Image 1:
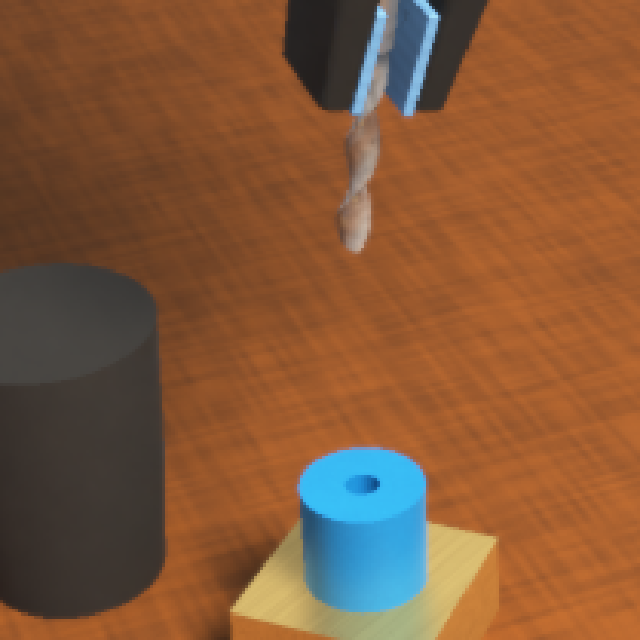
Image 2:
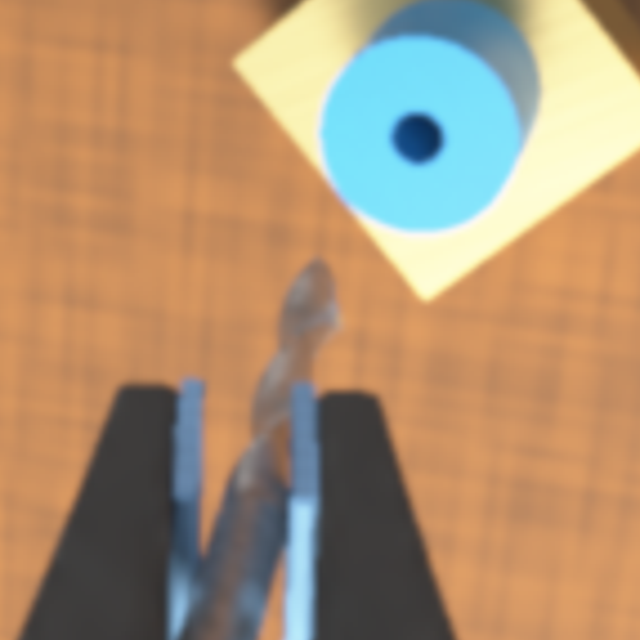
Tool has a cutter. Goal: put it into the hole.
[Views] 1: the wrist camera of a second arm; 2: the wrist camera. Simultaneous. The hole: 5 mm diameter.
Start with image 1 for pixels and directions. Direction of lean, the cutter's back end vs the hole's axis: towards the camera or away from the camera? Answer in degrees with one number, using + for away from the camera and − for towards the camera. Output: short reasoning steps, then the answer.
If it were straight, the cutter would be seen about 61° from end-on
It's seen about 54° from end-on
Its back end leans 61 - 54 = 7° towards the camera, so its leading end points away from the camera
So: -7
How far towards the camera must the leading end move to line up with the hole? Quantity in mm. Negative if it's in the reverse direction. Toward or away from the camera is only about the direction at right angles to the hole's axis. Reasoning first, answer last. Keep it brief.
Image 1: leading end at (350, 242), hole at (362, 484)
Image 2: leading end at (321, 284), hole at (417, 138)
Let g be the gap along the axis, d the offset away from image 1's camera, and s the offset to the right in image 1
s ≈ 0.0 mm
In image 1 it looks 32.0 mm out along the axis: 0.81 g + 0.58 d = 32.0
In image 2 it looks 12.7 mm out along the axis: 0.32 g - 0.94 d - 0.11 s = 12.7
Solving: g = 39.5 mm, d = 0.0 mm
So: 0.0
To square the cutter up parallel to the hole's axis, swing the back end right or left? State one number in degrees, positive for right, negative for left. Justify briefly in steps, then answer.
Leading end at (350, 242)
20 mm back along its center line: (365, 115)
If it were straight, that would be at (343, 105)
The difference has a component of 21.4 px right
At about 7.89 px/mm, that's 21.4 / 7.89 = 2.7 mm
Its back end leans asin(2.7 / 20) = 8° that way, so its leading end points left
So: -8
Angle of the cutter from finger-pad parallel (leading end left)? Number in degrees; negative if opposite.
-9
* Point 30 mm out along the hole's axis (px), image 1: (353, 303)
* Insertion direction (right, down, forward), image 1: [0.03, 0.84, 0.54]
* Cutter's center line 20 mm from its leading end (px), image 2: (278, 433)
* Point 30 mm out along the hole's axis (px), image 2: (347, 244)
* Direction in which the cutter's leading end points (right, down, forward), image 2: [0.17, -0.56, 0.81]
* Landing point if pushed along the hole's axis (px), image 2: (417, 138)
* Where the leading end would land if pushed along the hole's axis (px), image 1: (362, 484)
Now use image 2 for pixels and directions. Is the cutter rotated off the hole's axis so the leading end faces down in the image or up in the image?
Up
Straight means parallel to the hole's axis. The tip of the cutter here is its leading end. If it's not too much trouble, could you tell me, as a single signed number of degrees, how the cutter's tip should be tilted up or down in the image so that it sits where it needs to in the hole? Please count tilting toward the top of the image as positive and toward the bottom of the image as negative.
-10°
